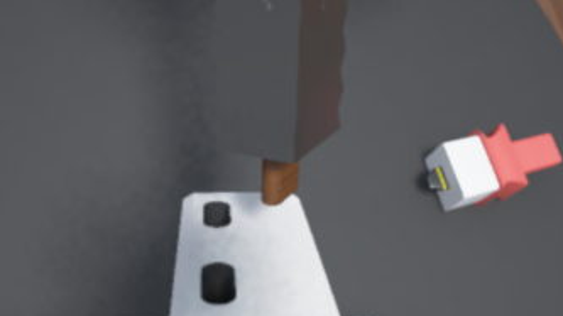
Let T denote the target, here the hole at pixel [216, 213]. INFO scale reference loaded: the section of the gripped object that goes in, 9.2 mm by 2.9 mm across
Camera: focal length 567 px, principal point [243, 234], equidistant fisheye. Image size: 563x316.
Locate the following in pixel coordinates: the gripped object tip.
[280, 195]
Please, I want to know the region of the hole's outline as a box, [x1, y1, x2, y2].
[204, 201, 230, 227]
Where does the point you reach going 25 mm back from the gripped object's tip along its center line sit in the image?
[286, 22]
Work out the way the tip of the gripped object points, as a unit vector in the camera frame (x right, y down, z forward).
[-0.01, 0.90, 0.44]
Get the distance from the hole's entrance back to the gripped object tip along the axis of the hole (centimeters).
0.73 cm
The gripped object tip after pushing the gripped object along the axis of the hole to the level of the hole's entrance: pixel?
[278, 239]
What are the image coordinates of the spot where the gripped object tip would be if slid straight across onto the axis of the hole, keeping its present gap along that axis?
[216, 172]
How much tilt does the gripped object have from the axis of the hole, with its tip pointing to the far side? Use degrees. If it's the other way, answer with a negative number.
0
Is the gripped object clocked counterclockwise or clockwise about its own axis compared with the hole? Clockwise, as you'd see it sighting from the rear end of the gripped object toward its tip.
clockwise
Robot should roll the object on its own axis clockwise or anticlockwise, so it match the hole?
anticlockwise
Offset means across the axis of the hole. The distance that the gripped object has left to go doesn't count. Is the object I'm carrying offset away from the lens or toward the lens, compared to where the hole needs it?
It's offset toward the lens.
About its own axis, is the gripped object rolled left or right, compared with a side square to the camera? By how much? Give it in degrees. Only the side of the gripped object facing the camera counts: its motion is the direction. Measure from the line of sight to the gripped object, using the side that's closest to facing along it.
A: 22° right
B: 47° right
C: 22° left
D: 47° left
C
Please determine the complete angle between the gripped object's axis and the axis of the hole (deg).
0°
